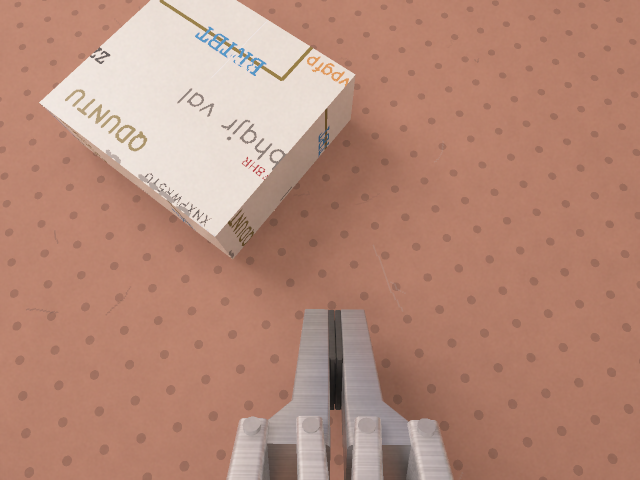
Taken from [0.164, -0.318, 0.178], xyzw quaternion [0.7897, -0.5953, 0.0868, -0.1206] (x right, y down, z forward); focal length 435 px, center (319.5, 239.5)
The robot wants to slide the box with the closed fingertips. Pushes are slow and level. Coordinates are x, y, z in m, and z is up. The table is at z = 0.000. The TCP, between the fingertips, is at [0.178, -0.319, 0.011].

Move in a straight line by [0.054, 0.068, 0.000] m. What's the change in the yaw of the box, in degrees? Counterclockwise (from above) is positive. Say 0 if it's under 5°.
-15
